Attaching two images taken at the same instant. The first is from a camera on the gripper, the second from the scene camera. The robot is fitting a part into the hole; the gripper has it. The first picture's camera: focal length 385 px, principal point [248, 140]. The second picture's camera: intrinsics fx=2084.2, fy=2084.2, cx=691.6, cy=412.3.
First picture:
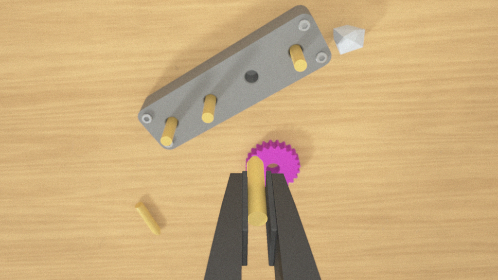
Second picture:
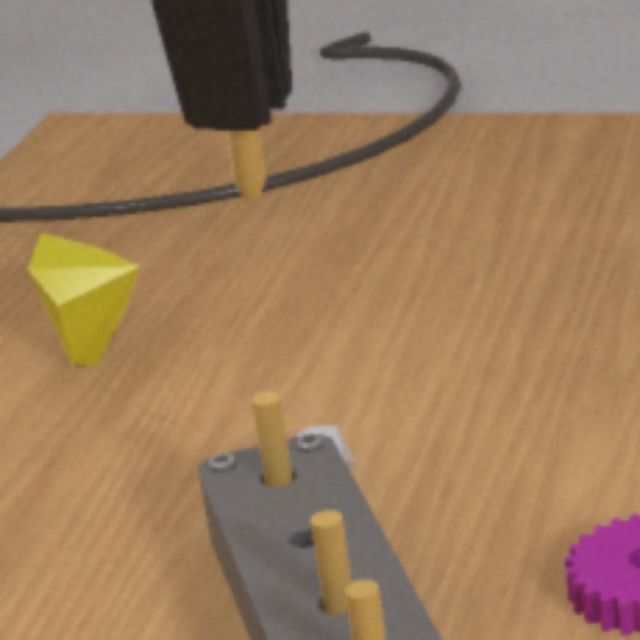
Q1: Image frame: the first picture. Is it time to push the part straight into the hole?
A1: Yes. It's lined up and straight, so guide it straight in.
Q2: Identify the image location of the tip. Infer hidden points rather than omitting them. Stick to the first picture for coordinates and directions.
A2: [254, 158]
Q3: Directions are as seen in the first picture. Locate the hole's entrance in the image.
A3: [251, 77]
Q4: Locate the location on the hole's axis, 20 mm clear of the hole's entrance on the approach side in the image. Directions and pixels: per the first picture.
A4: [252, 93]
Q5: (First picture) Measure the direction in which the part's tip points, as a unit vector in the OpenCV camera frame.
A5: [-0.01, -0.54, 0.84]
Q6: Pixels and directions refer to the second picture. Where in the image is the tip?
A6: [252, 196]
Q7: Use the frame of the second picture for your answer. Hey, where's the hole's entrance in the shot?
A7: [307, 536]
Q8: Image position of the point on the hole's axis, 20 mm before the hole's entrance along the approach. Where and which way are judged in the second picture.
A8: [294, 453]
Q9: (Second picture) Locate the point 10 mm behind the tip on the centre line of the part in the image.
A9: [245, 147]
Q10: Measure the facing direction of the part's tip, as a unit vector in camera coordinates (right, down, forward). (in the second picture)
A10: [0.03, 0.87, 0.49]
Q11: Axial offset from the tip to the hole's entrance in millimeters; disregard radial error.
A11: 77.1 mm
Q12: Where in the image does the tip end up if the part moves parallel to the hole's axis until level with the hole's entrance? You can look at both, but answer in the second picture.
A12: [305, 536]
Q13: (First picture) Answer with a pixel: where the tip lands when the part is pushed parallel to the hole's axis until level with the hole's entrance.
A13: [251, 76]
